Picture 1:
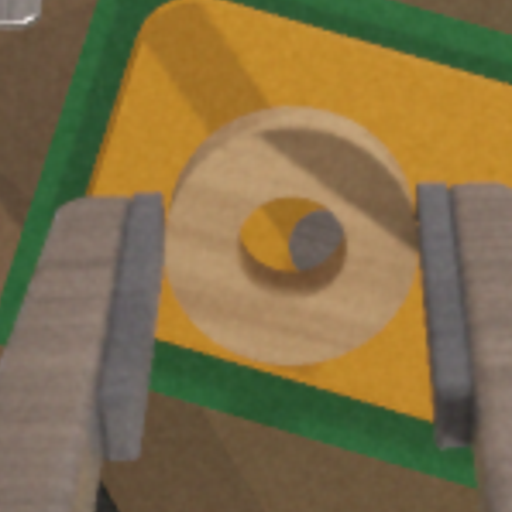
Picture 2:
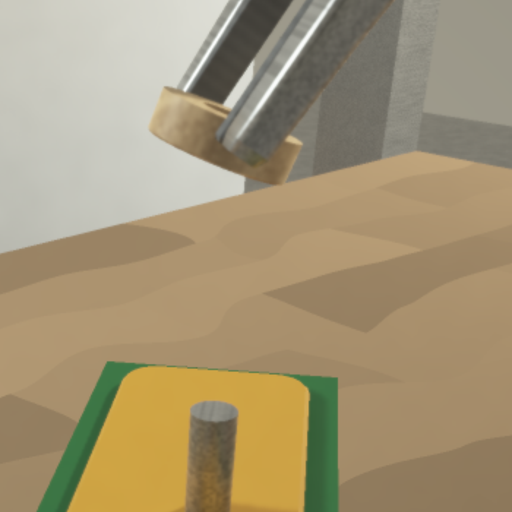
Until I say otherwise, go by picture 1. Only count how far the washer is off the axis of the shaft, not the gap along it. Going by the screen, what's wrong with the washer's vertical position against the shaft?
It's high
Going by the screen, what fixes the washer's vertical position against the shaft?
Bring it lower
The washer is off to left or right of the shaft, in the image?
Left
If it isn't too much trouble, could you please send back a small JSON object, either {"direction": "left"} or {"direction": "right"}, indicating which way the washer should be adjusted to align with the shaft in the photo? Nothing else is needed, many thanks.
{"direction": "right"}
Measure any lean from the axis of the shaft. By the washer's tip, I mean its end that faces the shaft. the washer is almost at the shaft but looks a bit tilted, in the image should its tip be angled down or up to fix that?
its tip should be angled down.
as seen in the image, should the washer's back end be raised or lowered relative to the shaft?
it should be raised.
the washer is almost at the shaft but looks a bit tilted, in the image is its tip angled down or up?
its tip is angled up.
